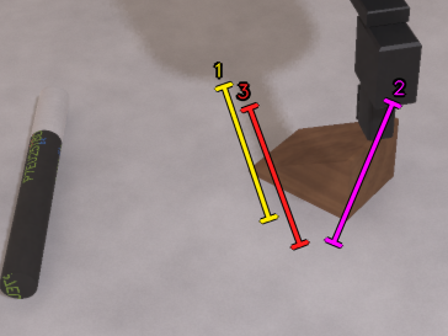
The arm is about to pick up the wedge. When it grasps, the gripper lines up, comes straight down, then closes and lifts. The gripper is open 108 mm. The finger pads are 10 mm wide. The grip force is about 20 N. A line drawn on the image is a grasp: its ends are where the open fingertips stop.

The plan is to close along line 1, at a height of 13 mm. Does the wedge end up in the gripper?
No.
